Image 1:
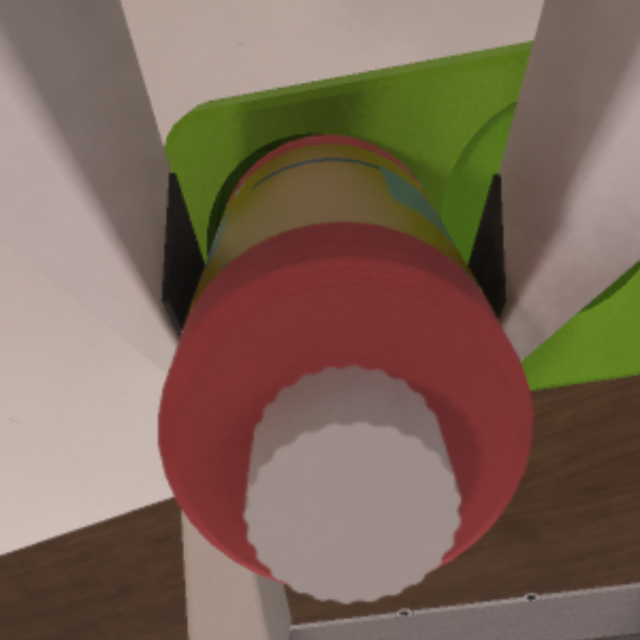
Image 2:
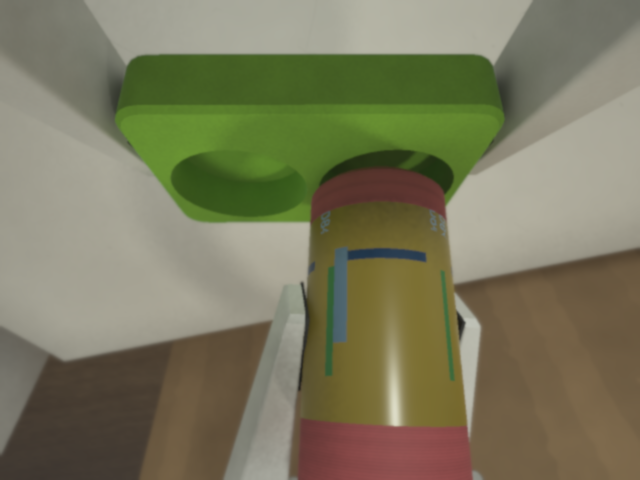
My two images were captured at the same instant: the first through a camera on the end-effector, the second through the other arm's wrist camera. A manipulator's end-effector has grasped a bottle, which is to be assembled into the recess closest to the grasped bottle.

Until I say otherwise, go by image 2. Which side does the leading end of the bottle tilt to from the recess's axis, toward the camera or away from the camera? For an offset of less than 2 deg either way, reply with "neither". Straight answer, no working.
neither
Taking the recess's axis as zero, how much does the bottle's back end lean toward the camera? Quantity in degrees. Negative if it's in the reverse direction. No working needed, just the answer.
+1
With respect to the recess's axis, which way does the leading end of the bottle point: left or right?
Right
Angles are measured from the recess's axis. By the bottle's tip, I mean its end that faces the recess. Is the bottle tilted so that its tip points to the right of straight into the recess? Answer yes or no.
yes
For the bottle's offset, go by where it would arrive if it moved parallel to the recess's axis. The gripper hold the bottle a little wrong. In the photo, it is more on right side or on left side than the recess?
Left side
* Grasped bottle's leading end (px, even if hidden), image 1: [328, 251]
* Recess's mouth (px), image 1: [315, 252]
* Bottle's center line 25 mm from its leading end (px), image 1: [333, 295]
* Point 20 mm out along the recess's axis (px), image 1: [311, 285]
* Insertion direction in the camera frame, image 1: [0.01, -0.54, 0.84]
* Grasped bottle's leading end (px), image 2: [376, 198]
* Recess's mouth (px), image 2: [384, 188]
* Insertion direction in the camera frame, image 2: [-0.01, -0.93, 0.37]
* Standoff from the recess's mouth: 3.2 mm
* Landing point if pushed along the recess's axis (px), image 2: [375, 189]
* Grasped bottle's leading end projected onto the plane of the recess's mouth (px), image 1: [329, 246]
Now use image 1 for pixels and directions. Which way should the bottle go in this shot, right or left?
It should go left.
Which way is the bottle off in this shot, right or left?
It's off to the right.
